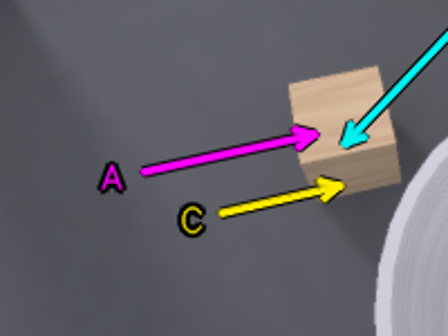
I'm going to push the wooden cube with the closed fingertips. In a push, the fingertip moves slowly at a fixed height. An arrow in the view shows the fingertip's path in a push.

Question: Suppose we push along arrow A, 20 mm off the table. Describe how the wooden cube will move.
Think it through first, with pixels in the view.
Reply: The push goes from [144, 171] to [314, 134].
In the view, it goes mostly right.
The center of mass is at [346, 134]. Projected to the push's height, it's at [344, 126].
The push's line passes through the center of mass.
Pushing right, through the center of mass, slides it with almost no turn.
Answer: It slides along with almost no turn.
